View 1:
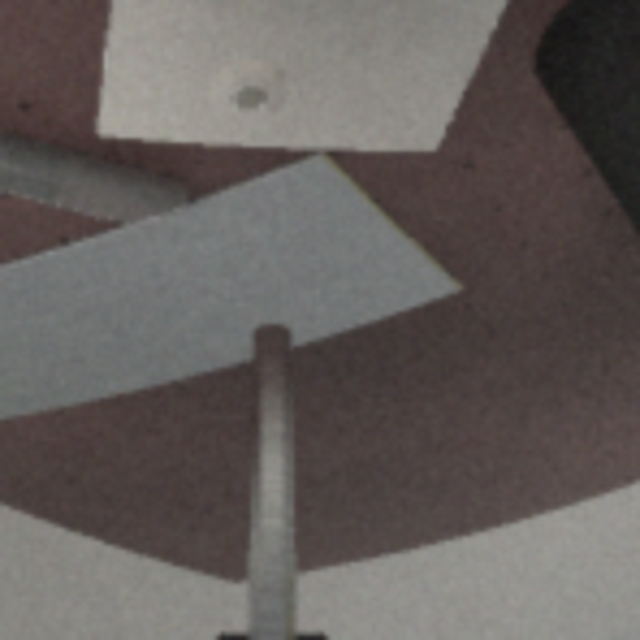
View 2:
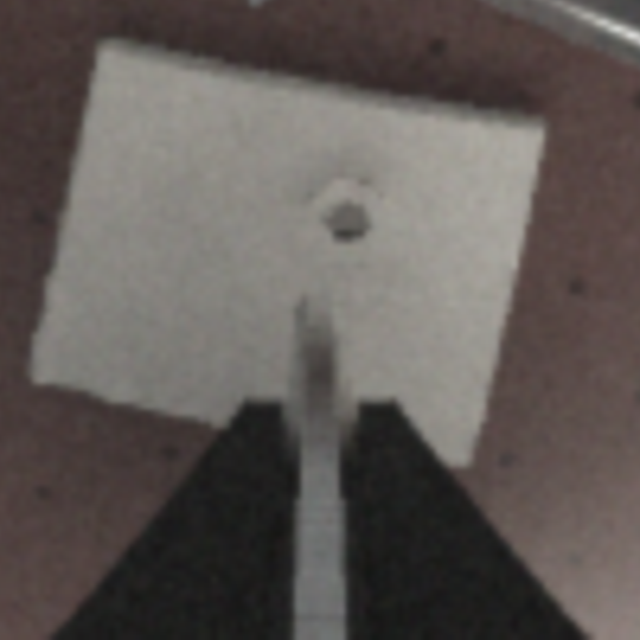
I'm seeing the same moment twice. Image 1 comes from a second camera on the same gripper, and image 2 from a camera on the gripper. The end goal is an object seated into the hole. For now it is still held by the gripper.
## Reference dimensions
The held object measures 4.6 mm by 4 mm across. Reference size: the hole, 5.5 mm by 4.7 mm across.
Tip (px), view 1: (272, 329)
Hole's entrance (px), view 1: (250, 99)
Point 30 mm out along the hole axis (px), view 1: (268, 286)
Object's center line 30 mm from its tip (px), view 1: (272, 576)
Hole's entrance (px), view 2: (347, 222)
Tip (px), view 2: (320, 307)
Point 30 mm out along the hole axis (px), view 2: (325, 289)
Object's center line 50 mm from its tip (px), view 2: (320, 495)
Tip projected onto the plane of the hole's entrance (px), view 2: (347, 224)
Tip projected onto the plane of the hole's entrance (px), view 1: (250, 98)
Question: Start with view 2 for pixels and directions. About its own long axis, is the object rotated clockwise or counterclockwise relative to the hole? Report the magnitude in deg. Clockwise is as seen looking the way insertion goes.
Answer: Unclear from this view: somewhere between 23° clockwise and 19° counterclockwise. A closer look or another angle would help.
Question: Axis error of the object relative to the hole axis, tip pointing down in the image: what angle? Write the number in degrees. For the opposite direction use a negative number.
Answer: 2
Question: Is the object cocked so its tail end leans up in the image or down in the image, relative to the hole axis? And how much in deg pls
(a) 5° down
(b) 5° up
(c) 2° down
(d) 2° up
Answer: d
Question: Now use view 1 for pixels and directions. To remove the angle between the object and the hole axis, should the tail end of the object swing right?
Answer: Yes
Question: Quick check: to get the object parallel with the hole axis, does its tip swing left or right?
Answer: Left
